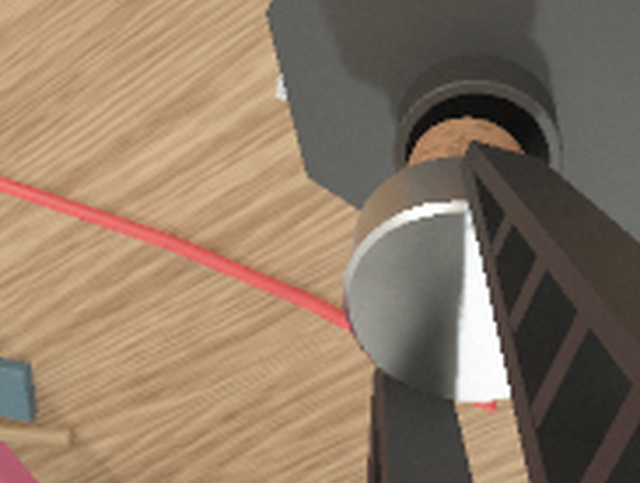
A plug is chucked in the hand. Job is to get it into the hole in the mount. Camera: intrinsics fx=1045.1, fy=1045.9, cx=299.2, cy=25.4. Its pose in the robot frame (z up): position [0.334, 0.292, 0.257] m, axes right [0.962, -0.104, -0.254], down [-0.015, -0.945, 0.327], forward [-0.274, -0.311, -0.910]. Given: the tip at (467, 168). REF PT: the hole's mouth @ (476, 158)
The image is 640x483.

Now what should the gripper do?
Swing the plug's rear end 2° toward the camera, pivoting on its tip. Shift the plug 0.002 m right and 0.002 m toward the camera. Then guide it straight in.
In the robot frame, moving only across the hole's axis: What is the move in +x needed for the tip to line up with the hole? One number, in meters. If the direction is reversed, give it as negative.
0.002
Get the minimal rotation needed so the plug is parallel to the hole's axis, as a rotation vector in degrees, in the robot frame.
[-2, 1, 0]
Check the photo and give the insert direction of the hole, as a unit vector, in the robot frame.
[-0.10, 0.03, -0.99]
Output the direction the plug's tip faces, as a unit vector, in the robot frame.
[-0.09, 0.06, -0.99]
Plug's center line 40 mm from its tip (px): (462, 308)
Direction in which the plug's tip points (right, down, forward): [0.16, -0.38, 0.91]
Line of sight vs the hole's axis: 28°
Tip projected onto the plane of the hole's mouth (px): (467, 166)
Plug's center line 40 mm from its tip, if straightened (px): (465, 300)
